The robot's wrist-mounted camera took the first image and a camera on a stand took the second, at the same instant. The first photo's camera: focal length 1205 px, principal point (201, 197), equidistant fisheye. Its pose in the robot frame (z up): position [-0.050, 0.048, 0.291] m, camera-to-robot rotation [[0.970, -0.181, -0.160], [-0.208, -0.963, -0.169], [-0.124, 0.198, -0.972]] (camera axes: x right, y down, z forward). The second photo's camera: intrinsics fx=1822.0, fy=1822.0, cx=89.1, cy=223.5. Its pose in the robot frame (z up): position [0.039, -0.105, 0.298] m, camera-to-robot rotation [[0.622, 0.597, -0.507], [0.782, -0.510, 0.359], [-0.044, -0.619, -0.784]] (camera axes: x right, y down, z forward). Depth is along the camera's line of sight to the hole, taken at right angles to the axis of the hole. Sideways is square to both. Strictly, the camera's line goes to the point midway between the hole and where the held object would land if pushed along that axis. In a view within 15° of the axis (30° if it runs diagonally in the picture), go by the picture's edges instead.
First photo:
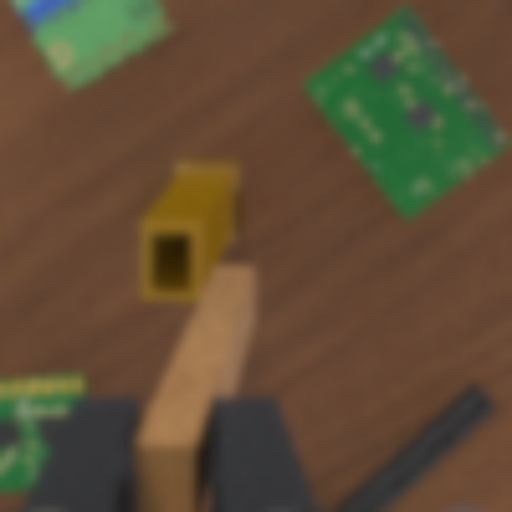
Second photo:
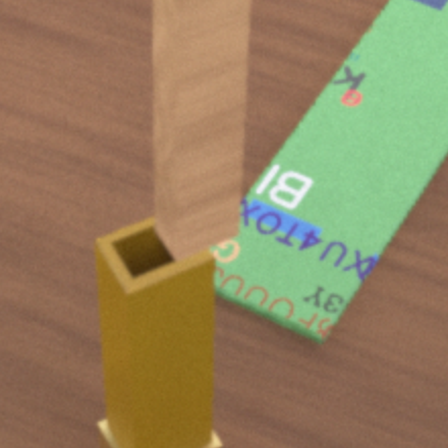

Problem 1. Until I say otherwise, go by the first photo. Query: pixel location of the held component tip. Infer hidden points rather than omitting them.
(234, 293)
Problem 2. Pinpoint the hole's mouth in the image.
(171, 262)
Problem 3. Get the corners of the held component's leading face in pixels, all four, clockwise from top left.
(215, 264), (254, 266), (253, 322), (215, 321)
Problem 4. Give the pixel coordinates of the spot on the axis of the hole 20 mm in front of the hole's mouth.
(153, 291)
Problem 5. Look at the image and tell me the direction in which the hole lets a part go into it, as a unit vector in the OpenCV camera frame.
[0.12, -0.20, 0.97]
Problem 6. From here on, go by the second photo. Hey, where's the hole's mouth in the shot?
(154, 247)
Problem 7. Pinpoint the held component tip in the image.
(196, 232)
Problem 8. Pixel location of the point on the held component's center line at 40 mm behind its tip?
(200, 30)
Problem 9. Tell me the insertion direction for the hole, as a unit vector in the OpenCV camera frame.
[0.04, 0.62, 0.78]
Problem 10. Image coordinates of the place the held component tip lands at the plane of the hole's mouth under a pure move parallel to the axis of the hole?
(196, 312)
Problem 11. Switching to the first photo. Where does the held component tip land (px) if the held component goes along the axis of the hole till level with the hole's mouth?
(244, 265)
